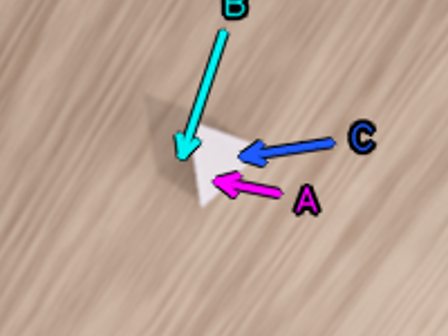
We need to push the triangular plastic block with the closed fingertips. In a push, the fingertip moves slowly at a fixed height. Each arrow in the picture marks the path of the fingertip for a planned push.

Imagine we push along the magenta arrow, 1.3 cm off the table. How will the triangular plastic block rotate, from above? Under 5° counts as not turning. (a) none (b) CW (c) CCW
b

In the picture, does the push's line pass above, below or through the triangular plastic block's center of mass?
Below it

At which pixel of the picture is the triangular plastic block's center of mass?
(217, 159)

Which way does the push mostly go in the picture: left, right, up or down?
left

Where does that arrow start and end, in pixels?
From (278, 193) to (218, 181)
